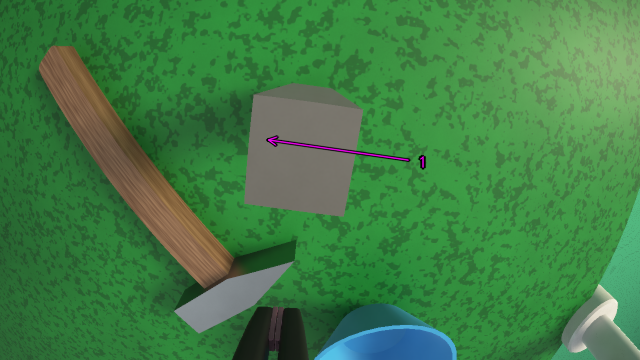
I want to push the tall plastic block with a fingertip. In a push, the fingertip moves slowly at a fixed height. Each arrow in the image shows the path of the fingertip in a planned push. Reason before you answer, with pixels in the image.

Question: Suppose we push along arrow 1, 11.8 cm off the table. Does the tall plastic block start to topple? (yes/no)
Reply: Center of mass: (307, 119)
Path: (408, 160) to (268, 139)
The push is 11.8 cm up, and the edge of the base is 1.2 cm past the center of mass.
Tipping takes table friction over about 0.1, and most tables have more.
Answer: yes
